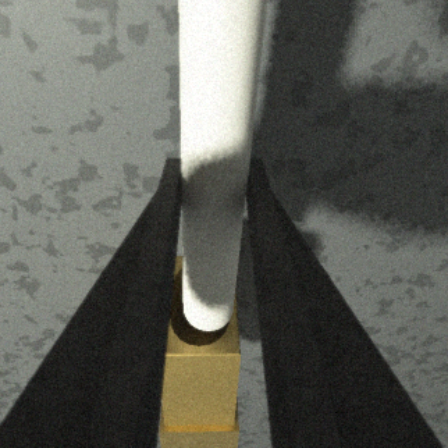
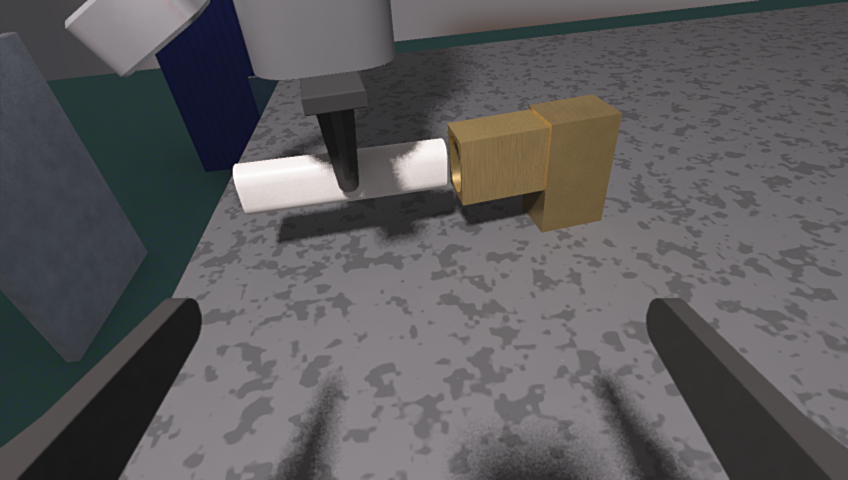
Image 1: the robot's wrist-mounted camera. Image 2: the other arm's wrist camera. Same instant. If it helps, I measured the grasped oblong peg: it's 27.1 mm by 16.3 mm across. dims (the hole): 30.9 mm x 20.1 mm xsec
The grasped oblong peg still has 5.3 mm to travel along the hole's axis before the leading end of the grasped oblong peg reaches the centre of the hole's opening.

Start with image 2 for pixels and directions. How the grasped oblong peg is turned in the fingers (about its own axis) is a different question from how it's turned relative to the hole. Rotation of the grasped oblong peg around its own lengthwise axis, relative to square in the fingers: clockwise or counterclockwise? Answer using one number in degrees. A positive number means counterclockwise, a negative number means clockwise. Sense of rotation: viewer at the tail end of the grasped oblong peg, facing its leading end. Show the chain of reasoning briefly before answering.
Across its leading end, its midline runs from (443, 140) to (444, 184)
Square in the fingers, that would run from (443, 140) to (444, 184)
So it's rolled about 0°
Answer: 0
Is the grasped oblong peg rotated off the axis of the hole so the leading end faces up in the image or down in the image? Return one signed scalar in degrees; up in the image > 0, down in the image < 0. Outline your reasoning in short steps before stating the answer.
Leading end at (444, 163)
50 mm back along its center line: (349, 175)
If it were straight, that would be at (350, 180)
The difference has a component of 4.4 px up in the image
At about 1.96 px/mm, that's 4.4 / 1.96 = 2.2 mm
Its tail end leans asin(2.2 / 50) = 3° that way, so its leading end points down in the image
Answer: -3
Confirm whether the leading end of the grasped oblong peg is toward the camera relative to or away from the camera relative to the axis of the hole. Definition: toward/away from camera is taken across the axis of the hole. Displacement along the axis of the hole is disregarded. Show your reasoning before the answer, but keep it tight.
Image 2: leading end at (444, 163), hole at (455, 164)
Image 1: leading end at (208, 289), hole at (200, 298)
Let g be the gap along the axis, d the offset away from image 2's camera, and s the offset downward in image 2
s ≈ -1.7 mm
In image 2 it looks 5.7 mm out along the axis: 0.98 g + 0.22 d = 5.7
In image 1 it looks 2.8 mm across the axis (right is positive): 0.89 d - 0.46 s = 2.8
Solving: g = 5.3 mm, d = 2.3 mm
Answer: Away
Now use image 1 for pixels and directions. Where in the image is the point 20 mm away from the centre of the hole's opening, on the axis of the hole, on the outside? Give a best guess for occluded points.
(200, 259)
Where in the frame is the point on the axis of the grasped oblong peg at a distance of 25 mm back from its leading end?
(211, 239)
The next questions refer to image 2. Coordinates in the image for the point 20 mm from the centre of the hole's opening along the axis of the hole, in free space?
(418, 171)
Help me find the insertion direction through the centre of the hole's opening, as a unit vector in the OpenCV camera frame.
[0.97, -0.20, 0.12]
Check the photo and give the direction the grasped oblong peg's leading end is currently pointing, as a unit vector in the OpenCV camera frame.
[0.98, -0.15, 0.13]
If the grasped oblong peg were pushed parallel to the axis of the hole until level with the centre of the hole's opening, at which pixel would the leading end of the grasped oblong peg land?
(453, 161)
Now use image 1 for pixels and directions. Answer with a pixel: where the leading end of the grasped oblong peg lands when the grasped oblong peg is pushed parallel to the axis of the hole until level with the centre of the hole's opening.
(208, 299)
